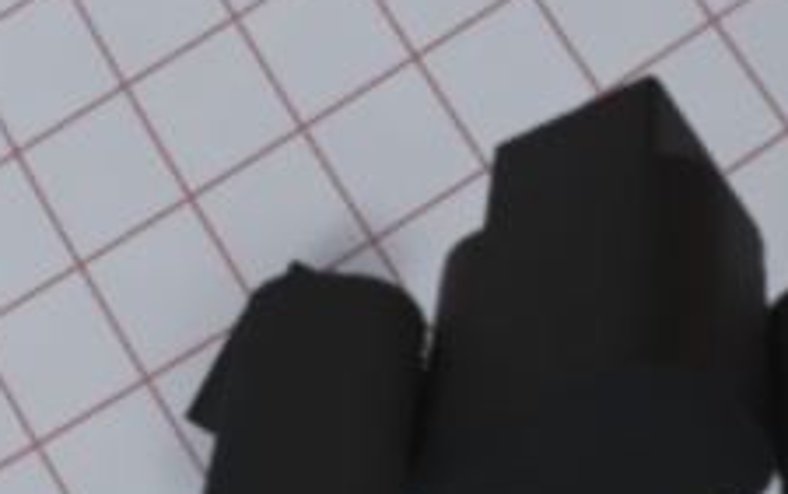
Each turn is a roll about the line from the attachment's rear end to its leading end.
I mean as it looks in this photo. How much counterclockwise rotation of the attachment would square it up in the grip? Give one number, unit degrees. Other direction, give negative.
-30.5
